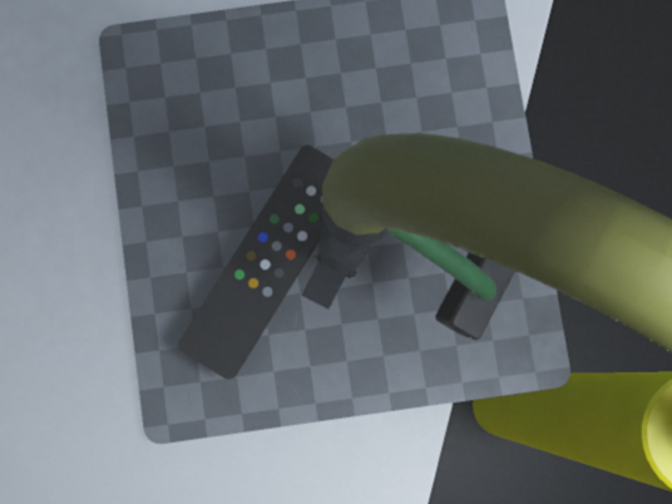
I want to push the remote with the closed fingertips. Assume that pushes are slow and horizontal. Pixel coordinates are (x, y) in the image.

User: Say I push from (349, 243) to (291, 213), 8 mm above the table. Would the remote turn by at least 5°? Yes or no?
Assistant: Yes
